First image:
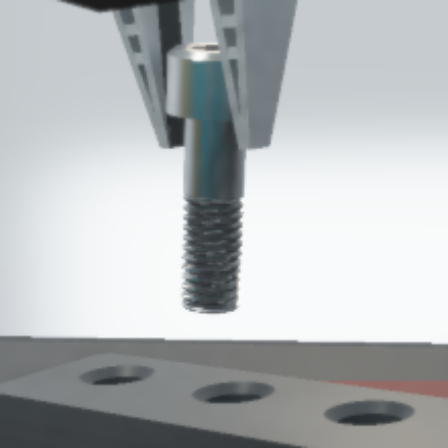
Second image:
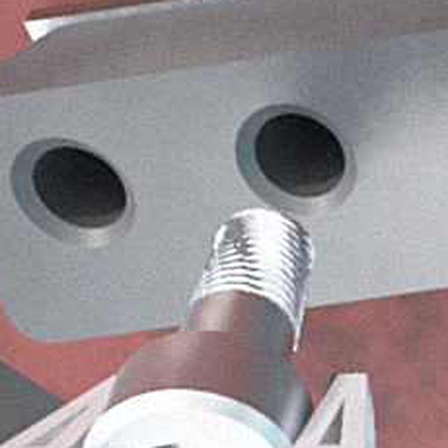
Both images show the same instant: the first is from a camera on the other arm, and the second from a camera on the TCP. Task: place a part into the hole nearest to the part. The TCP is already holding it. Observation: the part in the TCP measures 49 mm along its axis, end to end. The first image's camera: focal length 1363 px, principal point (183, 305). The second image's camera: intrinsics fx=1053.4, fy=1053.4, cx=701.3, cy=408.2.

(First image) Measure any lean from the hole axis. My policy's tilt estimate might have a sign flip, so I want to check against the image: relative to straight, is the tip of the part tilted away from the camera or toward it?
The tip is tilted away from the camera.
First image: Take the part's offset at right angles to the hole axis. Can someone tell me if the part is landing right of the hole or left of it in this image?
It's landing left of it.
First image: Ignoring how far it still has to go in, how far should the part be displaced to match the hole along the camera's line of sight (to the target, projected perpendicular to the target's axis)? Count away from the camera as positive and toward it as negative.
+3.2 mm
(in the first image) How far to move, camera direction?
3.2 mm away from the camera.
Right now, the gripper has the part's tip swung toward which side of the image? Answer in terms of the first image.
Left
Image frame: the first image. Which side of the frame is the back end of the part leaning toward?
Right
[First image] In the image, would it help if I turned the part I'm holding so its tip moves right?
Yes
